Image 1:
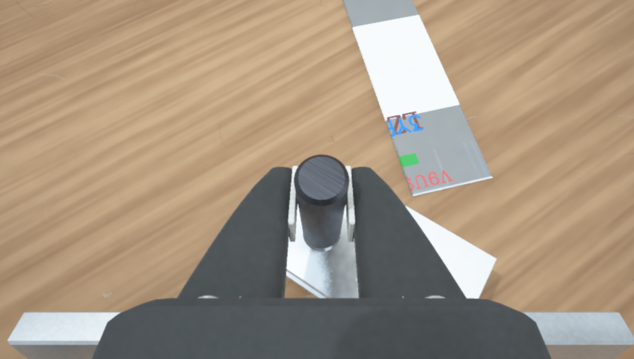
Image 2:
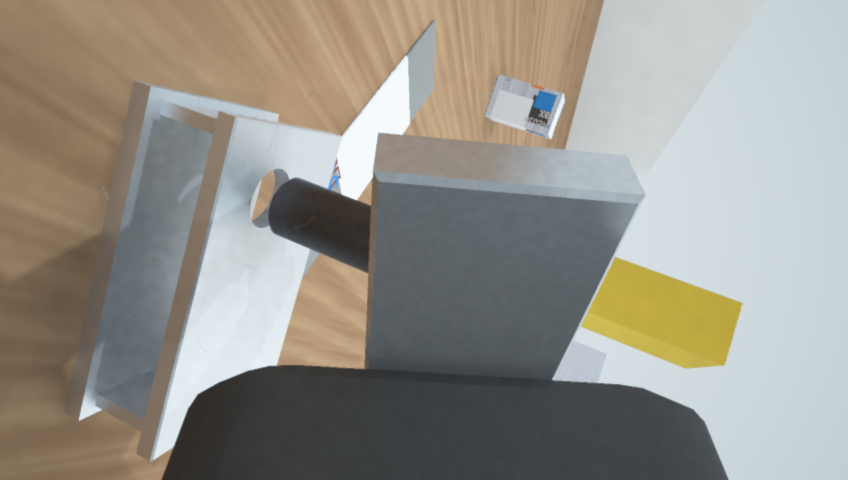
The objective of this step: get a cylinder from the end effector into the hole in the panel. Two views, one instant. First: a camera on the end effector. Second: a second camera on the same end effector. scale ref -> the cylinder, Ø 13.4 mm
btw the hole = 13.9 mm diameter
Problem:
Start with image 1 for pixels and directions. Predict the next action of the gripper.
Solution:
It's lined up and straight, so slide it straight in.
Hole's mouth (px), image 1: (321, 232)
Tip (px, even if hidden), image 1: (321, 230)
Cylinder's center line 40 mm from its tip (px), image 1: (321, 190)
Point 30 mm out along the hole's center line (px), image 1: (321, 205)
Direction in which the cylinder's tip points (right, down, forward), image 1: [0.00, 0.40, 0.92]
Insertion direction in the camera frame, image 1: [0.00, 0.40, 0.92]
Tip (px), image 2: (284, 204)
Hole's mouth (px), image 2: (270, 198)
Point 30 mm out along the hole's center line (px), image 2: (392, 246)
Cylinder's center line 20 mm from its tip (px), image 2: (364, 237)
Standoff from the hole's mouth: 3.7 mm
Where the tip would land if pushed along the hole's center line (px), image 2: (270, 199)
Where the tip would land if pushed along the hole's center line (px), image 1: (321, 233)
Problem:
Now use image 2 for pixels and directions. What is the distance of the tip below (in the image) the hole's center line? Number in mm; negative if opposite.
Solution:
0.2
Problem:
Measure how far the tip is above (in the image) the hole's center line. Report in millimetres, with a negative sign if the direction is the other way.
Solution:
-0.2
